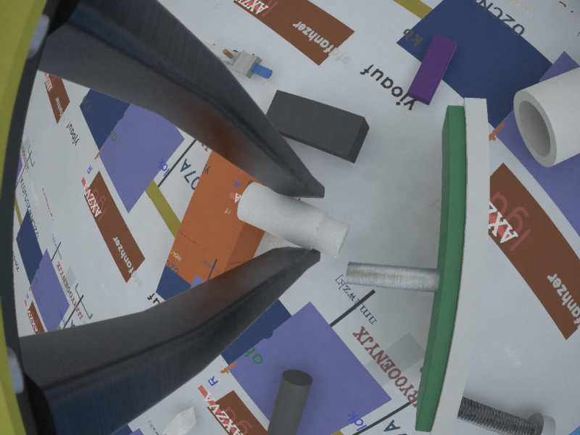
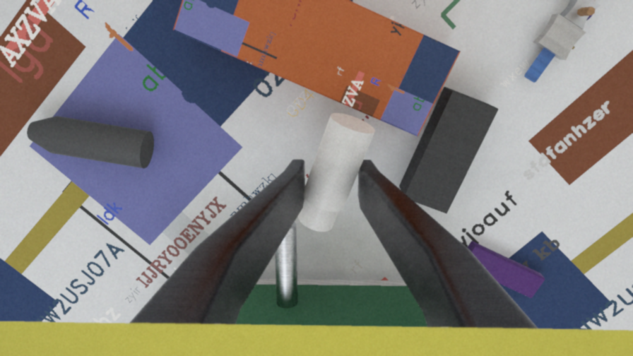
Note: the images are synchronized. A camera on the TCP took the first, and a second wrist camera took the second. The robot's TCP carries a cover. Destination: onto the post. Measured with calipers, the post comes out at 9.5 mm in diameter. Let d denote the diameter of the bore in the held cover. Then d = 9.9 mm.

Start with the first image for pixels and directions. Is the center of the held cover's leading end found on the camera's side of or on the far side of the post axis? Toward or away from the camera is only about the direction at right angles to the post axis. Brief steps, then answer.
The first image: leading end at (343, 241), post at (348, 272)
The second image: leading end at (315, 221), post at (285, 225)
Let g be the gap along the axis, d the offset away from the first image's camera, and s the offset downward in the first image
s ≈ -12.5 mm
In the first image it looks 3.4 mm out along the axis: 0.98 g - 0.19 d - 0.01 s = 3.4
In the second image it looks 1.0 mm out along the axis: 0.92 g + 0.39 d = 1.0
Solving: g = 2.6 mm, d = -3.6 mm
Final answer: Camera's side
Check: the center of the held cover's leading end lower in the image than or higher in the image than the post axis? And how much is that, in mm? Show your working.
Leading end at (343, 241), post at (348, 272)
Gap along the axis ≈ 2.6 mm
Pushed straight on, it lands at (349, 242)
Its miss has a component of 30.4 px up in the image
Scale that way ≈ 2.42 px/mm
Offset = 30.4 / 2.42 = 12.6 mm
Final answer: Higher, 12.6 mm
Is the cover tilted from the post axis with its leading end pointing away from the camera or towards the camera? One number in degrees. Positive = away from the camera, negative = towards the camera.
9
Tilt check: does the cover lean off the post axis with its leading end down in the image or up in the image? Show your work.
Leading end at (343, 241)
30 mm back along its center line: (278, 214)
If it were straight, that would be at (276, 236)
The difference has a component of 21.5 px up in the image
At about 2.3 px/mm, that's 21.5 / 2.3 = 9.3 mm
Its tail end leans asin(9.3 / 30) = 18° that way, so its leading end points down in the image
Final answer: Down
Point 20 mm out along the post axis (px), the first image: (303, 267)
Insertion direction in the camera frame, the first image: [0.93, 0.06, -0.37]
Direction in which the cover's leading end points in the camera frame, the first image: [0.89, 0.38, -0.25]
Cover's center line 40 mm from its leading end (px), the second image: (347, 135)
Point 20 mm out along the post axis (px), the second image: (283, 180)
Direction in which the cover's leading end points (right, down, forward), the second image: [-0.32, 0.86, 0.40]
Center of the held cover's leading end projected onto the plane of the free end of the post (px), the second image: (315, 227)
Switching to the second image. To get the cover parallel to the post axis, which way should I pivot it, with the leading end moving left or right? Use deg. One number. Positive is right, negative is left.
18
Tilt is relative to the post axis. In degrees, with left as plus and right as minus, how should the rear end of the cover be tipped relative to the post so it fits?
+18°
